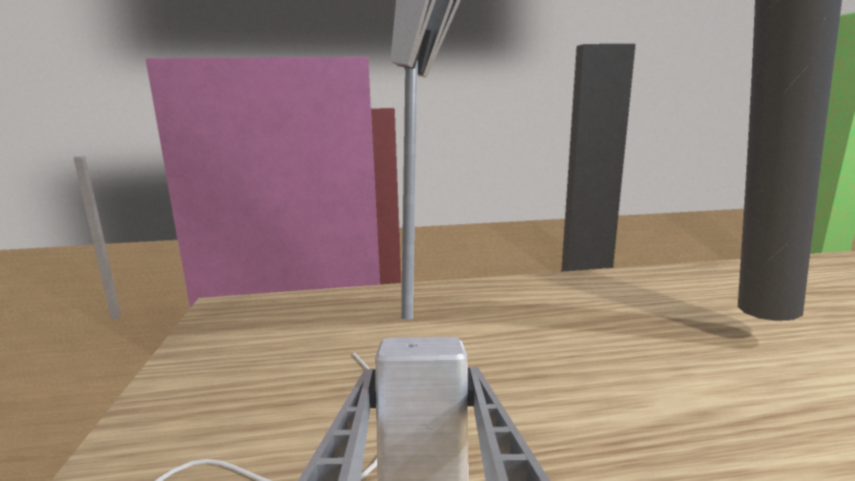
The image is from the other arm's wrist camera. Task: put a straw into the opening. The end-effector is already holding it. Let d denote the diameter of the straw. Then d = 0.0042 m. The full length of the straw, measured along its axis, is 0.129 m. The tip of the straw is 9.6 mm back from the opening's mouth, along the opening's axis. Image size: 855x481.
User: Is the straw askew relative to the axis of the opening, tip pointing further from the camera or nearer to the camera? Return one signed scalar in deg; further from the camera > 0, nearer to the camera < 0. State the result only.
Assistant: 1

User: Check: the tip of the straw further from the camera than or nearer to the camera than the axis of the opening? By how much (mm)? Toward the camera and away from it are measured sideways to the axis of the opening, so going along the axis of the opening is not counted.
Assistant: further, 1 mm

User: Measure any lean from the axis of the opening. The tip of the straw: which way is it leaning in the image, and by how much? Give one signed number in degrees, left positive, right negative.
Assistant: 2°

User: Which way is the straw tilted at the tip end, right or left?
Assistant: Left

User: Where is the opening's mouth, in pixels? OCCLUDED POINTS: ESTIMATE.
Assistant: (410, 345)

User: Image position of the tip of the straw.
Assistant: (406, 318)

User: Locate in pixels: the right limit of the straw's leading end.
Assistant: (412, 318)

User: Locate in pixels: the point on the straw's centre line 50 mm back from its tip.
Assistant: (409, 174)

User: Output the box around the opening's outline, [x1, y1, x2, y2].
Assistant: [403, 343, 417, 347]

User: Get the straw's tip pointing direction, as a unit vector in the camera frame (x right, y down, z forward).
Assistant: [-0.02, 1.00, 0.06]

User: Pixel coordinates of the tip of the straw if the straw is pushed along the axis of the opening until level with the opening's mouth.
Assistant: (407, 345)
